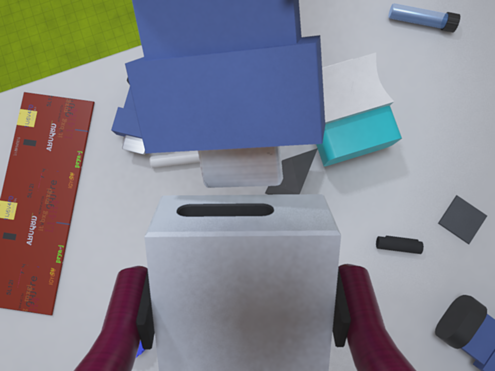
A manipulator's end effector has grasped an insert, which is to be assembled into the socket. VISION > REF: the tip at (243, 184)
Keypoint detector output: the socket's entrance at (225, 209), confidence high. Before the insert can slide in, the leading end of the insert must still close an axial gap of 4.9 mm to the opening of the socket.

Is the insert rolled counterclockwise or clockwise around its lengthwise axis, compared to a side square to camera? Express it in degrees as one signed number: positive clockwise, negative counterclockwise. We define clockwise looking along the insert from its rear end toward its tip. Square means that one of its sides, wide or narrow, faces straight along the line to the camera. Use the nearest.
+15
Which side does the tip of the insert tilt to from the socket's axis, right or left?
Right
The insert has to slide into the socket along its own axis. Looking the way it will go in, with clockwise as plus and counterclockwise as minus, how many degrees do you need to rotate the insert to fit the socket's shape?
-13°
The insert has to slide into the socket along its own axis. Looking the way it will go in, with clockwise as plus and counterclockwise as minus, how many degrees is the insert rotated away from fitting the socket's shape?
+13°
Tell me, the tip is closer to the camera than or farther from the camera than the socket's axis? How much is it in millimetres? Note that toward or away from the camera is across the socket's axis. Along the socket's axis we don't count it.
3.6 mm farther
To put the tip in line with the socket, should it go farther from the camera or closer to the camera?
Closer
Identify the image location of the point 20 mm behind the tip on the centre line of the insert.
(231, 100)
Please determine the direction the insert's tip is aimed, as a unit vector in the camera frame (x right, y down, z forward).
[0.13, 0.91, 0.39]
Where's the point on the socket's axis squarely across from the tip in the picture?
(224, 190)
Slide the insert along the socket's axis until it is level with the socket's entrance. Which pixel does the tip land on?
(243, 202)
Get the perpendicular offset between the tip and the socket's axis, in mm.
5.5
